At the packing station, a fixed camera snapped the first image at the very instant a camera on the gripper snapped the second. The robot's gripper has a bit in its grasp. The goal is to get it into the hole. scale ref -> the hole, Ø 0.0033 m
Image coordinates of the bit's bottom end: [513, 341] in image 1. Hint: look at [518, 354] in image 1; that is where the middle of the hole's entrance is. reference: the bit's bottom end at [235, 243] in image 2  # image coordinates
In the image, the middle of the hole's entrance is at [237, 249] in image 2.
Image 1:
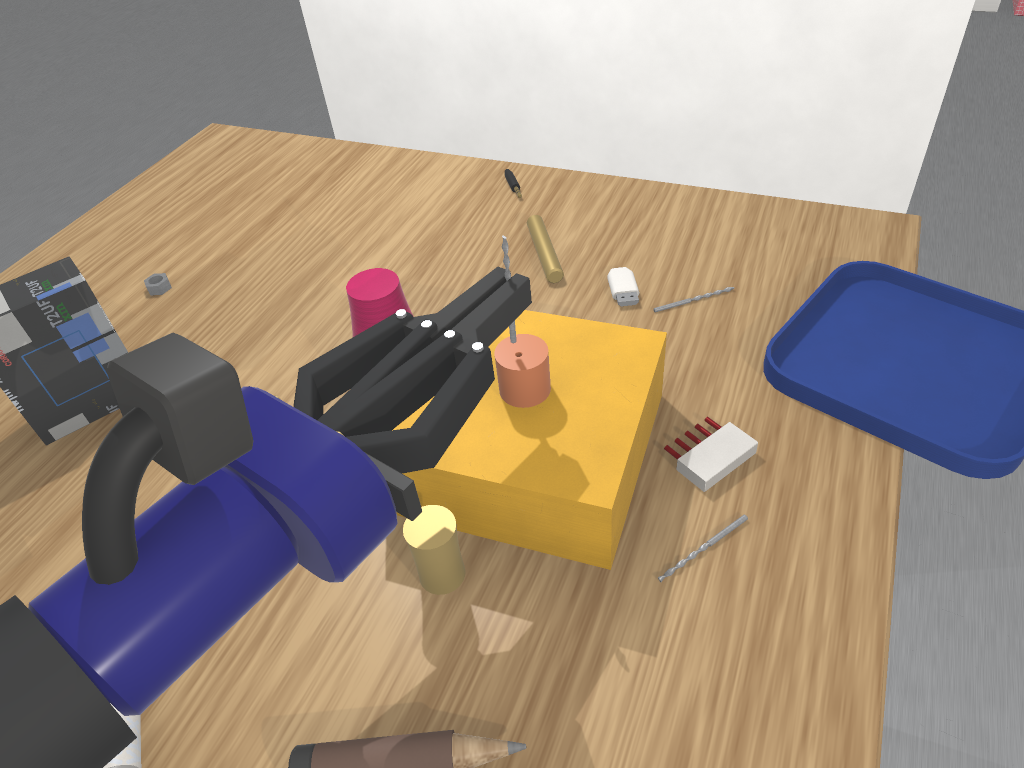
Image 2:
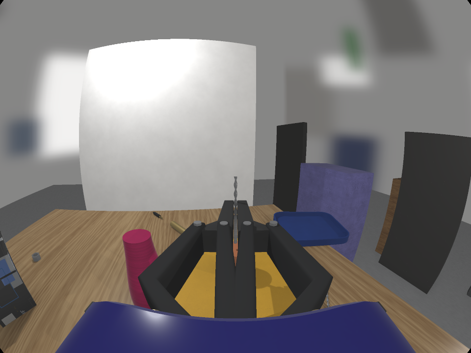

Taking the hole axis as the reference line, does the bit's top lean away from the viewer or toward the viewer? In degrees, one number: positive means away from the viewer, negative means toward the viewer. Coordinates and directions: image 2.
+2.3
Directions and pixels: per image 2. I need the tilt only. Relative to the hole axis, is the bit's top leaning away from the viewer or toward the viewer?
away
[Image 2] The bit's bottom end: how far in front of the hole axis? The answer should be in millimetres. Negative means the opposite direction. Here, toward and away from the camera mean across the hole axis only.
+0.2
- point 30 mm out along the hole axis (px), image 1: [513, 307]
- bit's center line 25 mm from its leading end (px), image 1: [509, 300]
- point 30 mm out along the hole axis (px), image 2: [238, 220]
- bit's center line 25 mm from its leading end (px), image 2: [235, 217]
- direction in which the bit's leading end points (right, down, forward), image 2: [0.00, 0.99, 0.14]
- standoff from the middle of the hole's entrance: 7.3 mm
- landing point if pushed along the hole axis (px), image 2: [235, 249]
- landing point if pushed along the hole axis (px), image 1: [514, 352]
